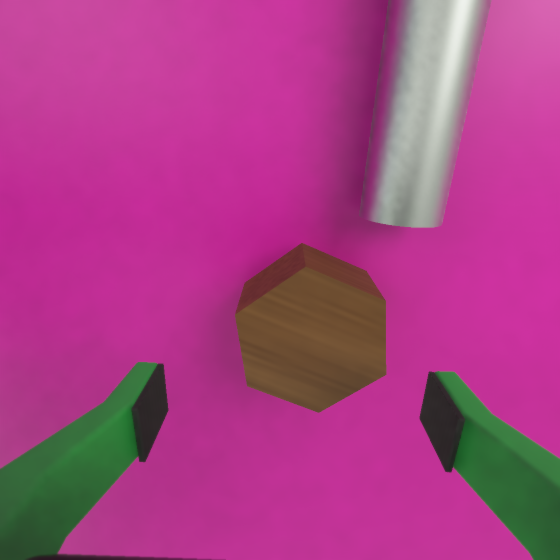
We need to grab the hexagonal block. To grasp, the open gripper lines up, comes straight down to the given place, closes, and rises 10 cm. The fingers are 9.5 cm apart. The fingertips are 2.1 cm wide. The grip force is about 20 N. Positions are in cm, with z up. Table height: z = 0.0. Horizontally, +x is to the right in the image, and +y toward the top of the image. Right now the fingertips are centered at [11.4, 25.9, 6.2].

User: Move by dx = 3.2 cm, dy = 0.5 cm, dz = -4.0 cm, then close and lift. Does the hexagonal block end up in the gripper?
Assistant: No.

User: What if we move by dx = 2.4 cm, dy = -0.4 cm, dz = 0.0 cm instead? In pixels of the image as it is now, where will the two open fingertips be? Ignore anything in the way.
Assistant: [232, 396] and [488, 404]

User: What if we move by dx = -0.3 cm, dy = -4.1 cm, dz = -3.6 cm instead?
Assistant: [191, 410] and [379, 416]

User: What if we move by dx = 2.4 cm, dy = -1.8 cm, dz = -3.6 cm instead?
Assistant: [244, 371] and [441, 377]
